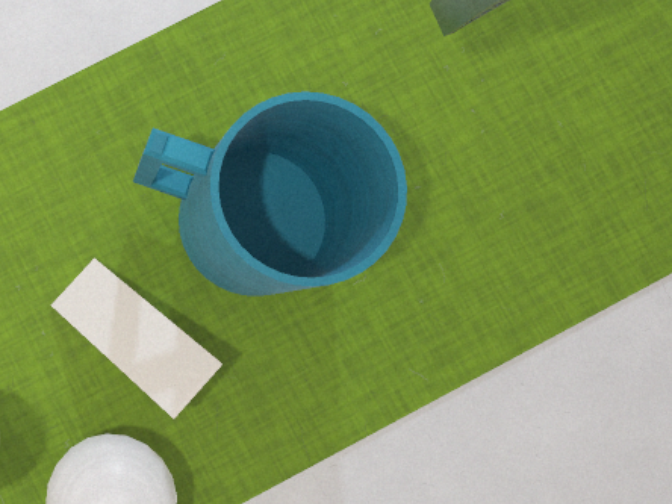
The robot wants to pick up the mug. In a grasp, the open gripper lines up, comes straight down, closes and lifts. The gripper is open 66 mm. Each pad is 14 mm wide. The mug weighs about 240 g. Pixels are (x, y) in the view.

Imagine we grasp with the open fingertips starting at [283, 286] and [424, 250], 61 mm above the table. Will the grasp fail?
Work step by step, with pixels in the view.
Way in: a finger hits the mug at [306, 276].
Answer: Yes.
